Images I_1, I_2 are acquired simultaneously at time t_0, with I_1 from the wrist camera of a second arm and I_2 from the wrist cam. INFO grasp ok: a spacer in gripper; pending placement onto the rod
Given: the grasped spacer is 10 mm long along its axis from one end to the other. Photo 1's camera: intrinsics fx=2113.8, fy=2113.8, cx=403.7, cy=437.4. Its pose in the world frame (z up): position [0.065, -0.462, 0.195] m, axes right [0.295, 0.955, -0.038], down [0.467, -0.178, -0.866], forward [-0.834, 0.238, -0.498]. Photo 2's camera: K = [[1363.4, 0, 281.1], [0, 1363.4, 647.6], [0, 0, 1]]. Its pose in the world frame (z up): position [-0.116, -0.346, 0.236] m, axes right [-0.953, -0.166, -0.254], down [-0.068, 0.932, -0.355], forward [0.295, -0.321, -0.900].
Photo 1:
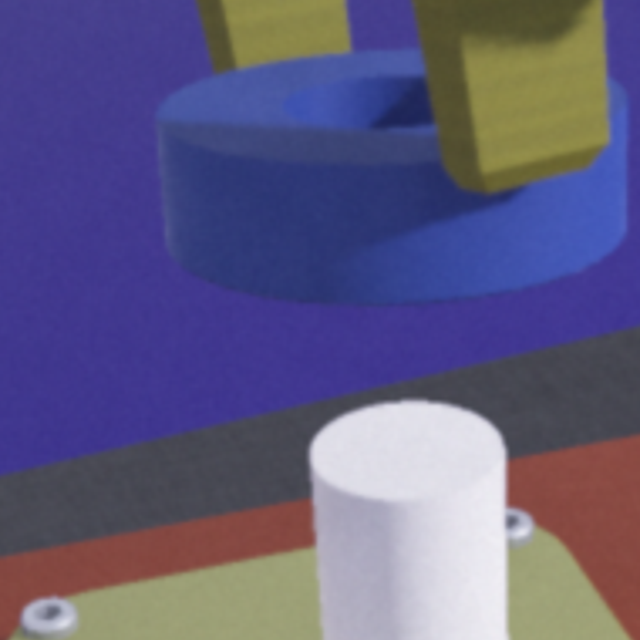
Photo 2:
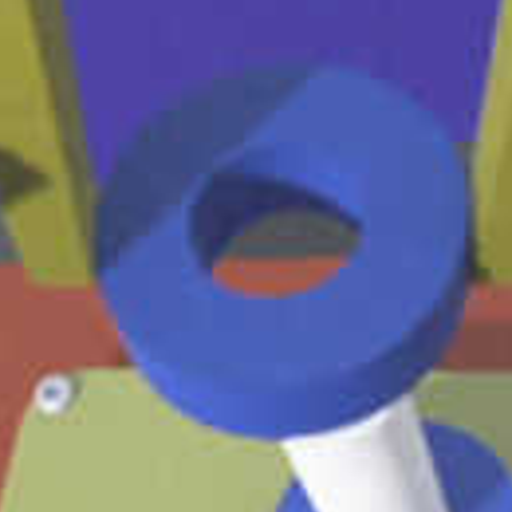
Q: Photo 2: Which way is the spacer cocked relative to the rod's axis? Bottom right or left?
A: left
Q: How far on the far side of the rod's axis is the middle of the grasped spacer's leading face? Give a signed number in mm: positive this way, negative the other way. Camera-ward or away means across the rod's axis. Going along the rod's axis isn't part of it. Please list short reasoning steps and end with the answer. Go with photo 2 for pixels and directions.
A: Photo 2: bottom at (291, 281), rod at (331, 384)
Photo 1: bottom at (396, 231), rod at (406, 449)
Let g be the gap along the axis, d the offset away from photo 2's camera, and s the offset to the right in photo 2
s ≈ 0.2 mm
In photo 2 it looks 10.6 mm out along the axis: 0.57 g + 0.82 d = 10.6
In photo 1 it looks 16.4 mm out along the axis: 0.86 g - 0.35 d + 0.36 s = 16.4
Solving: g = 18.9 mm, d = -0.2 mm
Final answer: -0.2
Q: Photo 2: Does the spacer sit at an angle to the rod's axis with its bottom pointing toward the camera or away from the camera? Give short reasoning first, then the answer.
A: If it were straight, the spacer would be seen about 39° from end-on
It's seen about 34° from end-on
Its top leans 39 - 34 = 5° toward the camera, so its bottom points away from the camera
Final answer: away
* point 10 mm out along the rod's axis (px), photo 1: (401, 337)
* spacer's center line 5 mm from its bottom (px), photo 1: (394, 166)
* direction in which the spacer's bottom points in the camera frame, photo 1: [0.04, 0.92, 0.39]
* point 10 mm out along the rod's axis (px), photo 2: (310, 333)
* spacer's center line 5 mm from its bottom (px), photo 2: (283, 251)
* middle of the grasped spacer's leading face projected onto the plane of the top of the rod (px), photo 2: (333, 384)
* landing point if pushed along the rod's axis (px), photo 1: (405, 448)
